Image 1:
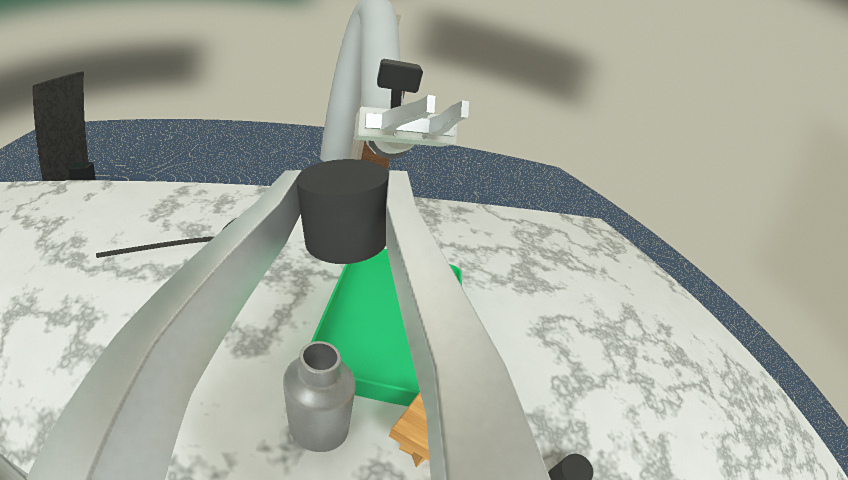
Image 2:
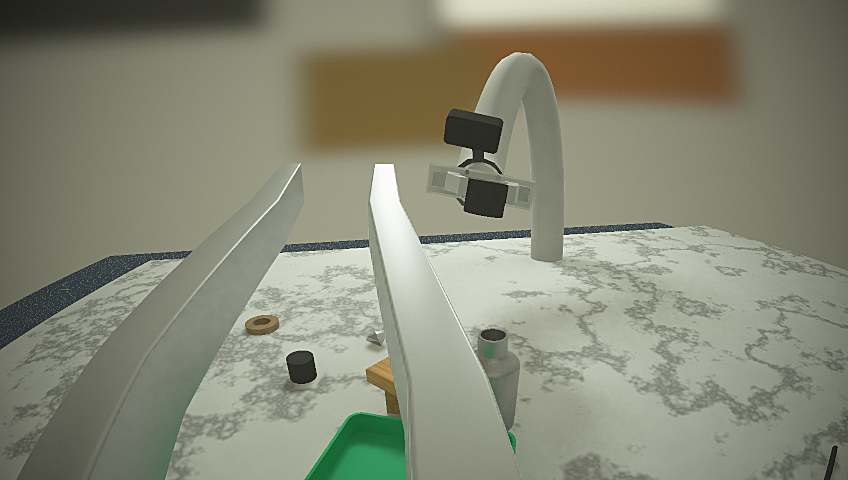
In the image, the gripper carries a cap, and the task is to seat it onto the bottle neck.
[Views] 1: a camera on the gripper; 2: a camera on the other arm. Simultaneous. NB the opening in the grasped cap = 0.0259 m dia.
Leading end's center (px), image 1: (346, 239)
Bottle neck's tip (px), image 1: (320, 356)
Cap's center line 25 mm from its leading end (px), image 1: (342, 175)
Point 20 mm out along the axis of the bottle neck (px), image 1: (321, 333)
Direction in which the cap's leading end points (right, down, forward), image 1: [-0.06, 0.83, 0.55]
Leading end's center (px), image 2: (482, 214)
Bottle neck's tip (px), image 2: (493, 334)
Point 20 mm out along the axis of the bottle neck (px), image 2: (494, 311)
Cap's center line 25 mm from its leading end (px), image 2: (488, 181)
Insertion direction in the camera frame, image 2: [0.03, 0.97, 0.22]
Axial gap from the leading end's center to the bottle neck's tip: 92.7 mm
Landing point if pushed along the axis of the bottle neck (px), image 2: (481, 324)
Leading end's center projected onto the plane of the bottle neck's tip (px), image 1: (330, 384)
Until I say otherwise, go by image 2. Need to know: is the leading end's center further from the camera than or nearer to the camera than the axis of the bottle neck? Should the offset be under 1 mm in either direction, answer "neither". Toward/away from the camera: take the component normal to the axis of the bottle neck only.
Further
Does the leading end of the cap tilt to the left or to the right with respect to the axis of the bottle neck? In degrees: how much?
Left, 10 degrees
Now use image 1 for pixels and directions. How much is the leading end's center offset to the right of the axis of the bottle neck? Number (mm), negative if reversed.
6.9
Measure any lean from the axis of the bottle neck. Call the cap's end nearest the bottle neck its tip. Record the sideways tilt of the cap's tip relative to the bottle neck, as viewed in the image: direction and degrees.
Right, 10°
